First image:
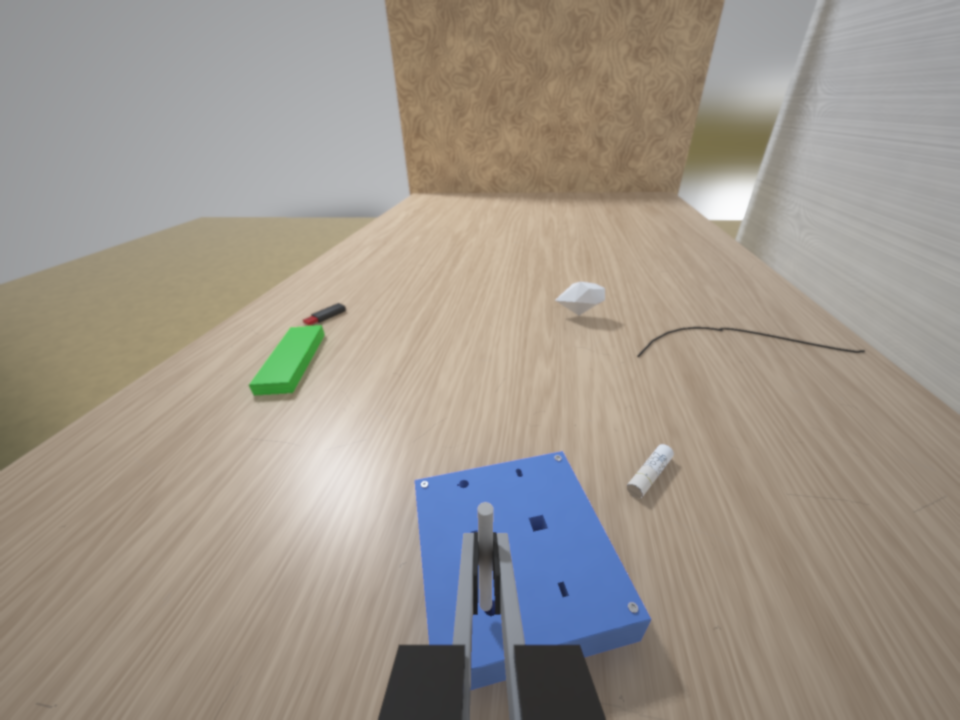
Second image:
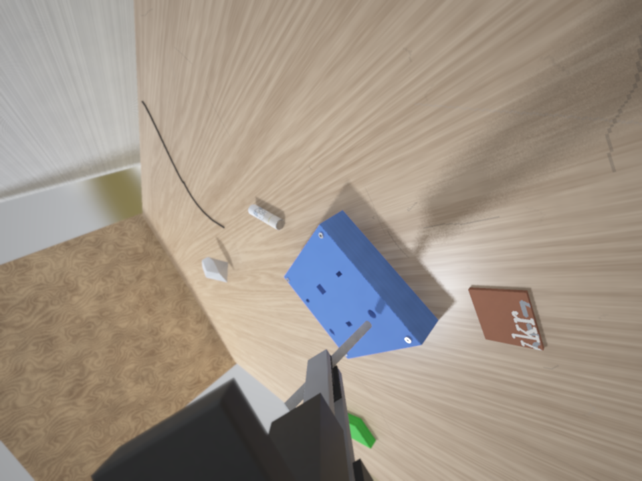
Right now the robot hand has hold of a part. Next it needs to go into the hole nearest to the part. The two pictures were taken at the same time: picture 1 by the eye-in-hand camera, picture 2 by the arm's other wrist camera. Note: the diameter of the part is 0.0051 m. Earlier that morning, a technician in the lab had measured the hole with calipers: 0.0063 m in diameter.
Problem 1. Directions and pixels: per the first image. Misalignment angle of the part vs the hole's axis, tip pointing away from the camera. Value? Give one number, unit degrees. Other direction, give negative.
0

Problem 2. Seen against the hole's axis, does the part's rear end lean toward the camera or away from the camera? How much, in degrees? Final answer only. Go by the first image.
0°

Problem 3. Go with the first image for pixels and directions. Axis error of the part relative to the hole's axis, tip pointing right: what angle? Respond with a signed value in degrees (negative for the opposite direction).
-1

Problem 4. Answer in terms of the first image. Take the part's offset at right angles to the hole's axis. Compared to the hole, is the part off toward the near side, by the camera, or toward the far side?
Toward the near side, 2 mm.

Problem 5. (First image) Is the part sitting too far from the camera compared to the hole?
No
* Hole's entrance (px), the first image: (491, 607)
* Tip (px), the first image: (485, 604)
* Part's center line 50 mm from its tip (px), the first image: (485, 535)
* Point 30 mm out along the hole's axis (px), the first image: (489, 572)
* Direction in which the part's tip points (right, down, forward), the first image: [0.01, 0.83, 0.56]
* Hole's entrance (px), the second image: (371, 314)
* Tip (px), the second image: (368, 323)
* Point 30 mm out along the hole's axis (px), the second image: (341, 346)
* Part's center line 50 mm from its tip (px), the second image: (310, 384)
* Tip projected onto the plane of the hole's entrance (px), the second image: (375, 316)
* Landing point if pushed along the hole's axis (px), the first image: (486, 612)
